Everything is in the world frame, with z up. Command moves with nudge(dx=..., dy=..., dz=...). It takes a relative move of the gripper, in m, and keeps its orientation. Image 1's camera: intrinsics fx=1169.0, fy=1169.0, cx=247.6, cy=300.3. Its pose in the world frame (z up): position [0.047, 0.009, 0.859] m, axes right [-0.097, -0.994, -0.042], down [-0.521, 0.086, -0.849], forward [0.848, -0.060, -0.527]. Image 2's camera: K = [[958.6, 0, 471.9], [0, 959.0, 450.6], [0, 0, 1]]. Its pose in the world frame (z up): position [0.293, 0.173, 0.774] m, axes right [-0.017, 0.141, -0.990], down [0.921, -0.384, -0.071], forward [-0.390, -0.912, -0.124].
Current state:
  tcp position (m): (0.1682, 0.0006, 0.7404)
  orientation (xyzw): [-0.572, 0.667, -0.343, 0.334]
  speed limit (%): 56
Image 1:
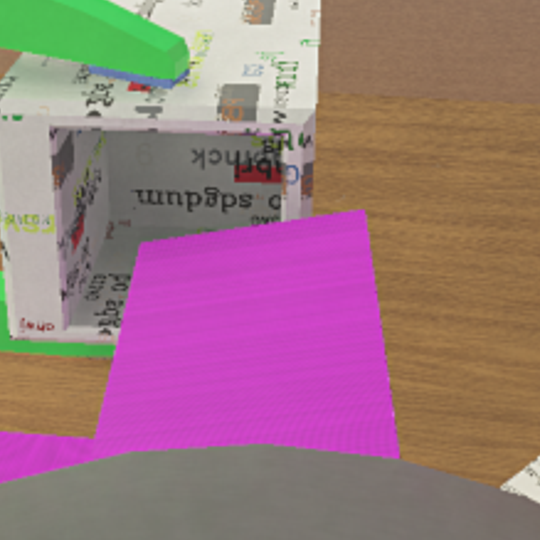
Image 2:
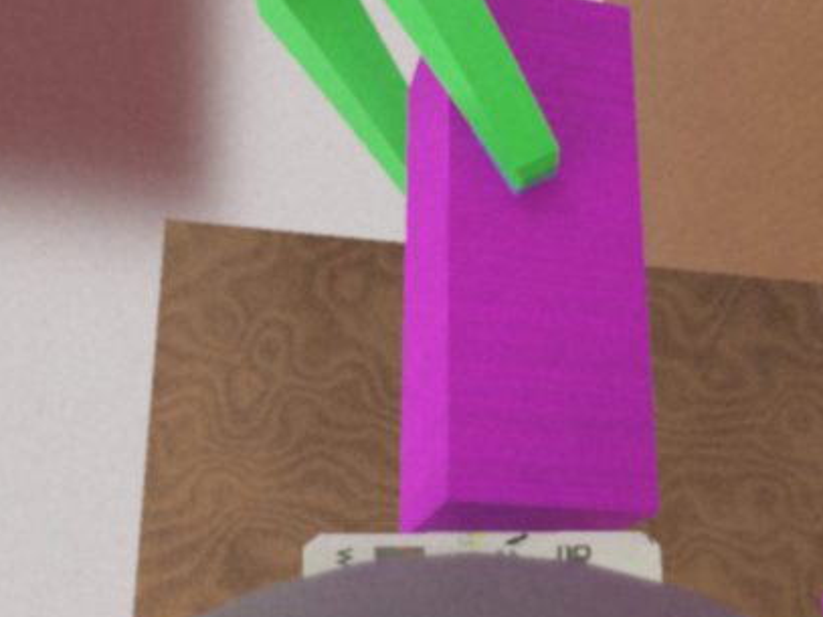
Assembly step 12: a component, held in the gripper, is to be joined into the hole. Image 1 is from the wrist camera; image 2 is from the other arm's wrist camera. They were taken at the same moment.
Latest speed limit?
56%

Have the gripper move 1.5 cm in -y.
nudge(dx=0.0000, dy=-0.0150, dz=0.0000)

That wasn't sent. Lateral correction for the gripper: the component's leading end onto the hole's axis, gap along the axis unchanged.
nudge(dx=0.0039, dy=0.0188, dz=0.0136)
